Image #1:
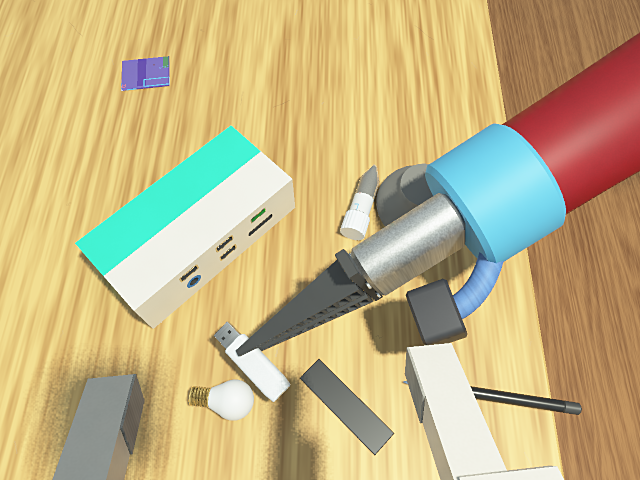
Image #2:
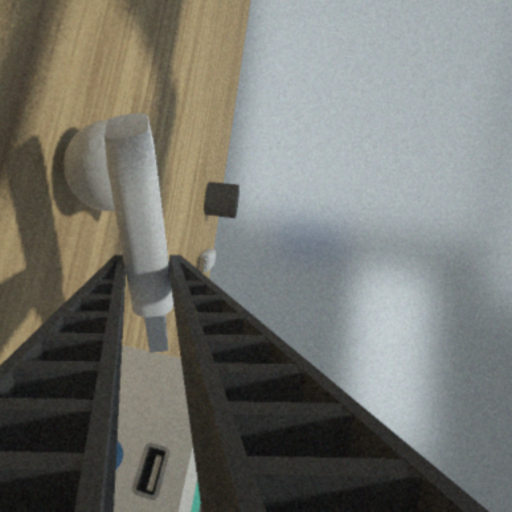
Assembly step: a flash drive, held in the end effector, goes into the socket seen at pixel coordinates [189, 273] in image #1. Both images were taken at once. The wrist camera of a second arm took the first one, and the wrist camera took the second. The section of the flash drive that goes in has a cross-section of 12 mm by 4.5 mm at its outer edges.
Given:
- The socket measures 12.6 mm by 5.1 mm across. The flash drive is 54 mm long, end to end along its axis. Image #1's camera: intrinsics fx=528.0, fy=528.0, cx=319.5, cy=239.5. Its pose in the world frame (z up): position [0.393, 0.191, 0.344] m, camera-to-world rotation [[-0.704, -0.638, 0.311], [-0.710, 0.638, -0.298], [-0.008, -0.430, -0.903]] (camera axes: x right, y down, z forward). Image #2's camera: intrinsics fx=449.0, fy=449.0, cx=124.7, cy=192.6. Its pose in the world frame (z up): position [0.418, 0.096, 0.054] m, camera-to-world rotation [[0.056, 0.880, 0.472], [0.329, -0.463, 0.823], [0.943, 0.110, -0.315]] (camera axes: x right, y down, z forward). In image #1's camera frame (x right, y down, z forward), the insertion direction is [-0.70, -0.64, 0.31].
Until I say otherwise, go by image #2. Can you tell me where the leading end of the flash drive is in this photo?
(158, 333)

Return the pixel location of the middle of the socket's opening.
(151, 470)

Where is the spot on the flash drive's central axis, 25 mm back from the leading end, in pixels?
(145, 249)

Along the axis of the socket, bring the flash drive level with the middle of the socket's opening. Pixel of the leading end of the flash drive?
(161, 441)

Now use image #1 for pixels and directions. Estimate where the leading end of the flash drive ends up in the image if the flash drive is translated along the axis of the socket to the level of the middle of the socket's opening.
(178, 282)

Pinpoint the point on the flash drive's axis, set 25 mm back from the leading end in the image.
(249, 358)

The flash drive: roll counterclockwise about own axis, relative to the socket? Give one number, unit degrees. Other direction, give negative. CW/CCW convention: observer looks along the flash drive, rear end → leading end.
18

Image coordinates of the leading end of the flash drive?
(221, 328)

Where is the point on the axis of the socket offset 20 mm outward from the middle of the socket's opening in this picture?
(209, 294)

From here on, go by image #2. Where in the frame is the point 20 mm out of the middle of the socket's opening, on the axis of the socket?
(149, 423)

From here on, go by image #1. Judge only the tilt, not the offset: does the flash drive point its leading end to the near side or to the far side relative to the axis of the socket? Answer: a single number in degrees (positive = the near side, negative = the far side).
5

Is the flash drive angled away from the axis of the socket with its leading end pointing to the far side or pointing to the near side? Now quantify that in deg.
5° to the near side
